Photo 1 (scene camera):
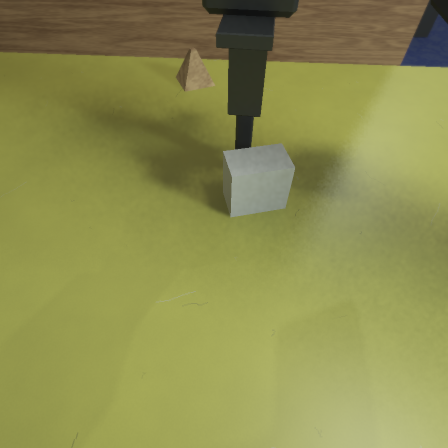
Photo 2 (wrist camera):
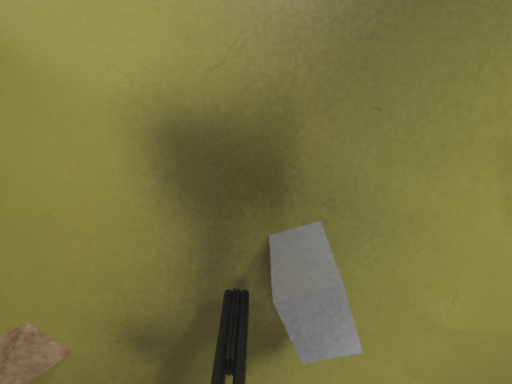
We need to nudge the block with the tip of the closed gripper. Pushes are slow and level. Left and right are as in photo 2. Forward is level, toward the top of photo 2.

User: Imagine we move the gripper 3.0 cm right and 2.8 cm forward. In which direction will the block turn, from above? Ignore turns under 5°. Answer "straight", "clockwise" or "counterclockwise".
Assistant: clockwise

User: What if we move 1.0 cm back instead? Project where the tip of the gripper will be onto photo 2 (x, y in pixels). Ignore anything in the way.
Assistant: (237, 311)

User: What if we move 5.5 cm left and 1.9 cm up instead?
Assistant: (101, 332)
